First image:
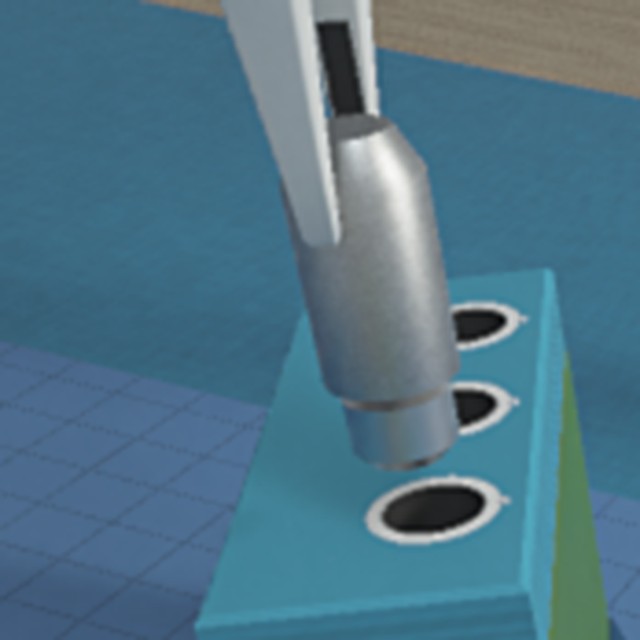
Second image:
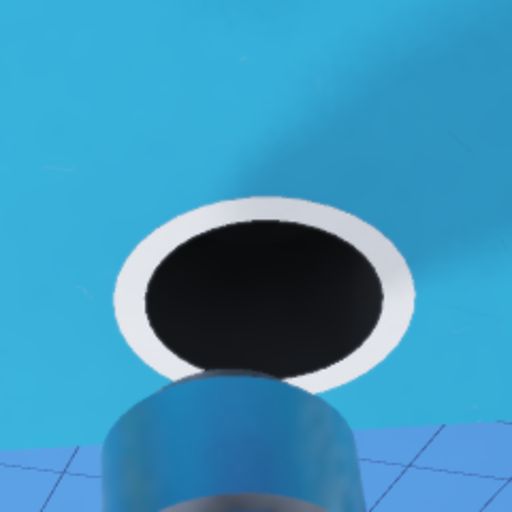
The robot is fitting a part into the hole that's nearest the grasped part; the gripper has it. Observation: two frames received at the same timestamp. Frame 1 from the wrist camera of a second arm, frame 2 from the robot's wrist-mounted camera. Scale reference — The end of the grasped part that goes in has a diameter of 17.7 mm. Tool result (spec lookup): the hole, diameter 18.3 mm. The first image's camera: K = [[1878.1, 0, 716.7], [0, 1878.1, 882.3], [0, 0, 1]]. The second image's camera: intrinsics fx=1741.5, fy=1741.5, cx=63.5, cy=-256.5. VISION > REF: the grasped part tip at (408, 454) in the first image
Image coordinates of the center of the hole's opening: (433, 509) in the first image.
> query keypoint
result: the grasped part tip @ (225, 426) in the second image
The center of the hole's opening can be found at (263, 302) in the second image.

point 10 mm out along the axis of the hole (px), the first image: (422, 455)
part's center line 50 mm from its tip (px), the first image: (345, 141)
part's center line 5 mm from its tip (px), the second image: (231, 489)
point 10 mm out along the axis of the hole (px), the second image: (272, 414)
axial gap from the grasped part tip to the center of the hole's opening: 12 mm
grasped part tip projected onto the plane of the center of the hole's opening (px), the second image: (218, 291)
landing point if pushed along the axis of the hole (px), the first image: (422, 519)
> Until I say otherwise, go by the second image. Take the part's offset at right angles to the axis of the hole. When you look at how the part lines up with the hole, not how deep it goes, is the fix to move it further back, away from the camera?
Yes
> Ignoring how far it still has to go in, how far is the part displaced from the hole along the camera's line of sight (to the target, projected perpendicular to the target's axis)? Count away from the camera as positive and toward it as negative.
-1 mm
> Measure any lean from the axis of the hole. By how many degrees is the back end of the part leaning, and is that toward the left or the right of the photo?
1.9°, toward the right.
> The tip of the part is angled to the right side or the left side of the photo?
It is angled to the left side.
